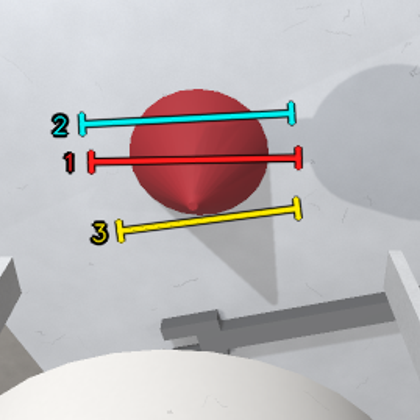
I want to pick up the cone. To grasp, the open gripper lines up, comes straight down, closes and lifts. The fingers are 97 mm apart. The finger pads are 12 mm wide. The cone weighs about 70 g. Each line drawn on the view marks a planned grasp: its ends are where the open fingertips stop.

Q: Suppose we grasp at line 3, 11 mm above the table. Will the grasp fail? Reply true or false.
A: true
